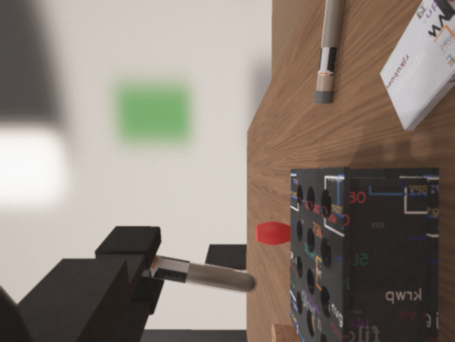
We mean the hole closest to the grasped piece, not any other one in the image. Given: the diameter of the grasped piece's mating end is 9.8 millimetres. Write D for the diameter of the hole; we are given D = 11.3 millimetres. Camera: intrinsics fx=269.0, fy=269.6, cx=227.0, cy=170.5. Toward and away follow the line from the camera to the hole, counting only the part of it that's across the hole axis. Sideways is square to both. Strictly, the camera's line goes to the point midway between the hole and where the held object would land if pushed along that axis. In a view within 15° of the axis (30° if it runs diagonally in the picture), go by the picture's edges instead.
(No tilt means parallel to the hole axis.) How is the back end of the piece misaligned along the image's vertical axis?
Tilted up

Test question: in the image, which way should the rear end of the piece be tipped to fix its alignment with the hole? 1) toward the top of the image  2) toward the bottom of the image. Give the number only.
2

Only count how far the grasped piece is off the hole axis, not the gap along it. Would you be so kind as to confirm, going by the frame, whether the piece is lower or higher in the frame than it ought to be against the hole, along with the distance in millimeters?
Lower, 1.4 mm

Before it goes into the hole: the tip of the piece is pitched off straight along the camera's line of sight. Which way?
Away from the lens

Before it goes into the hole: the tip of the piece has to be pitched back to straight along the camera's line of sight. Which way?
Toward the lens

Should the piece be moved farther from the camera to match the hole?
No

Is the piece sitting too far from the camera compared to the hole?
Yes

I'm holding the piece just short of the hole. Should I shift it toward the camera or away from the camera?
I should shift it toward the camera.
